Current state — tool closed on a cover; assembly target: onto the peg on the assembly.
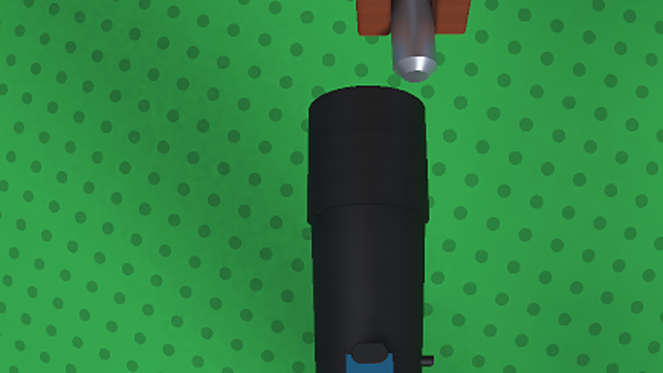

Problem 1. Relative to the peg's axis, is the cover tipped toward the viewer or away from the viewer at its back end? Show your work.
If it were straight, the cover would be seen about 63° from end-on
It's seen about 66° from end-on
Its back end leans 66 - 63 = 3° away from the viewer, so its leading end points toward the viewer
=> Away

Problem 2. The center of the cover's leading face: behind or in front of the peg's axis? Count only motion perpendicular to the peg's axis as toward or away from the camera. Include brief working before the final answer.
Leading end at (366, 109), peg at (415, 76)
Gap along the axis ≈ 0.9 mm
Pushed straight on, it lands at (366, 103)
Its miss has a component of 24.7 px away from the viewer
Scale that way ≈ 3.47 px/mm
Offset = 24.7 / 3.47 = 7.1 mm
=> Behind

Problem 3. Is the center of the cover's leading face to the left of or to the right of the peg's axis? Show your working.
Leading end at (366, 109), peg at (415, 76)
Gap along the axis ≈ 0.9 mm
Pushed straight on, it lands at (366, 103)
Its miss has a component of 50.5 px to the left
Scale that way ≈ 7.35 px/mm
Offset = 50.5 / 7.35 = 6.9 mm
=> Left

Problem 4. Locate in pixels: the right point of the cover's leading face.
(425, 107)

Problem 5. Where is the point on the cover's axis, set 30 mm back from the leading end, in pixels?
(368, 325)

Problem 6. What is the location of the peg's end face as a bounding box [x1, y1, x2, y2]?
[403, 70, 428, 82]

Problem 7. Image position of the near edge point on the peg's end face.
(415, 70)

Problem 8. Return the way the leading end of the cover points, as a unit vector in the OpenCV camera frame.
[0.01, -0.93, 0.36]

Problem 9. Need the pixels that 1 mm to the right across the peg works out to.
7.6

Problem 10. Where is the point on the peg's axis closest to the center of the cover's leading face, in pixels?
(416, 82)
